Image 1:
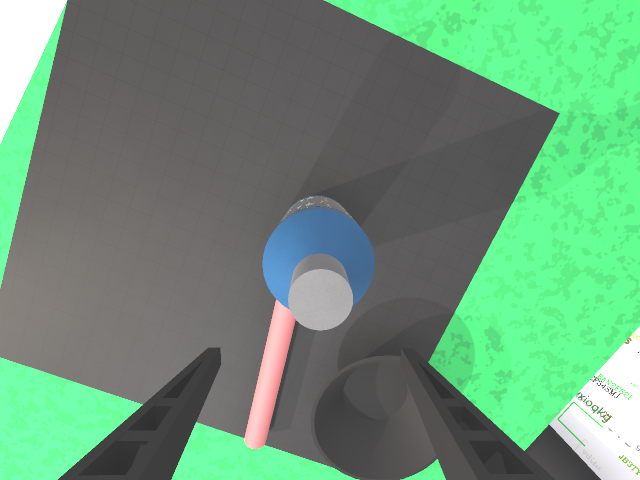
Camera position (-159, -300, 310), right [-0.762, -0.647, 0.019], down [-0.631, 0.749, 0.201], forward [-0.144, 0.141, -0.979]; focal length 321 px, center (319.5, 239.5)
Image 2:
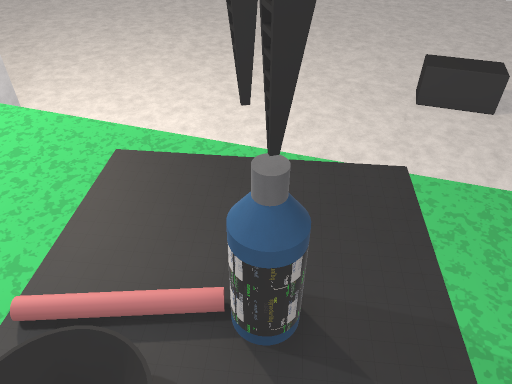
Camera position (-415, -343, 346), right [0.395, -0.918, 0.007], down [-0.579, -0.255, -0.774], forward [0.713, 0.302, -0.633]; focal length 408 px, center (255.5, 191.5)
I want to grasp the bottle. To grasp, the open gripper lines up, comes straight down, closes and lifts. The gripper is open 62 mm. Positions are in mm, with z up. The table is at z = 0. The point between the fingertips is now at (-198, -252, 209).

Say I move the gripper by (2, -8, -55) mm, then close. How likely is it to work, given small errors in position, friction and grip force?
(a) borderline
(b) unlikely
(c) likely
c
